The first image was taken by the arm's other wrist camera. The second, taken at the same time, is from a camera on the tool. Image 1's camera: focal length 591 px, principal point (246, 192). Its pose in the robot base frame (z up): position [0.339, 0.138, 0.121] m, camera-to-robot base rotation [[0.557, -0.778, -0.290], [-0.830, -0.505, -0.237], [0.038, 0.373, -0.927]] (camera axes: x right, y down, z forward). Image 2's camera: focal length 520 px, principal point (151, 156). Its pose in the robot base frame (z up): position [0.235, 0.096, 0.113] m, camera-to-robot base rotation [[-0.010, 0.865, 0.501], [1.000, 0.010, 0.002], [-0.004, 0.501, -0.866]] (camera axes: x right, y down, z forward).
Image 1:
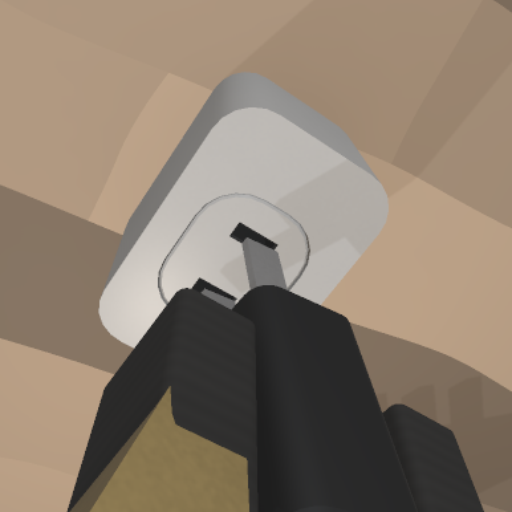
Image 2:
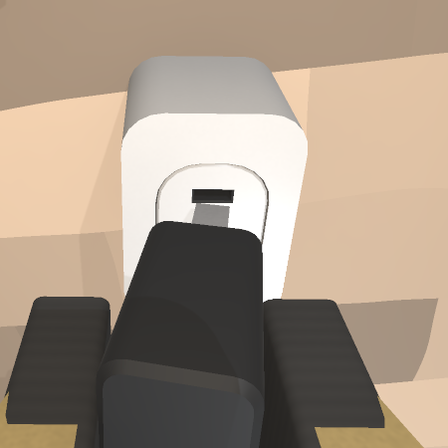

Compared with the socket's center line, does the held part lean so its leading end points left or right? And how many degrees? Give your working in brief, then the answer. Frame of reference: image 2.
Leading end at (210, 236)
30 mm back along its center line: (193, 345)
If it were straight, that would be at (230, 367)
The difference has a component of 33.3 px left
At about 7.01 px/mm, that's 33.3 / 7.01 = 4.8 mm
Its rear end leans asin(4.8 / 30) = 9° that way, so its leading end points right
So: right, 9°
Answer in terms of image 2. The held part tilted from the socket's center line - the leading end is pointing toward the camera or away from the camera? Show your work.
If it were straight, the held part would be seen about 39° from end-on
It's seen about 31° from end-on
Its rear end leans 39 - 31 = 8° toward the camera, so its leading end points away from the camera
So: away
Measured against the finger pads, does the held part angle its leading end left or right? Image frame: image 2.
right
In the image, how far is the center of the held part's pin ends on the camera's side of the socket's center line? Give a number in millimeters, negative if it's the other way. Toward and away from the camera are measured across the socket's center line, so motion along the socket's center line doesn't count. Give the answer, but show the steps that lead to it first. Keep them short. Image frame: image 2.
Image 2: leading end at (210, 236), socket at (210, 222)
Image 1: leading end at (238, 271), socket at (233, 268)
Let g be the gap along the axis, d the offset away from image 2's camera, and s the offset to the right in image 2
s ≈ -0.4 mm
In image 2 it looks 2.5 mm out along the axis: 0.61 g + 0.79 d = 2.5
In image 1 it looks 0.7 mm out along the axis: 0.49 g - 0.79 d - 0.36 s = 0.7
Solving: g = 2.8 mm, d = 1.0 mm
So: -1.0
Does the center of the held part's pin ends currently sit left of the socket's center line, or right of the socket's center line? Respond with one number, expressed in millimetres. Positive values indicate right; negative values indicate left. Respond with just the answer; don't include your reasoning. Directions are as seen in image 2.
-0.4
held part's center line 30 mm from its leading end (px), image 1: (263, 428)
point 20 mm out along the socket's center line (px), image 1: (235, 336)
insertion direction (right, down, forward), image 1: [-0.04, -0.37, 0.93]
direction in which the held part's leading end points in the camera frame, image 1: [-0.12, -0.55, 0.82]
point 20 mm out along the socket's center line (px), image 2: (222, 297)
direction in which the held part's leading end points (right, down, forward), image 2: [0.19, -0.38, 0.91]
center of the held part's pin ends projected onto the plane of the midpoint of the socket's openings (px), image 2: (209, 227)
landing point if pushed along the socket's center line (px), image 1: (237, 263)
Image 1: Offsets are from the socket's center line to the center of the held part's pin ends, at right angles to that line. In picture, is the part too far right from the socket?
Yes
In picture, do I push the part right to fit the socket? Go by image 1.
No
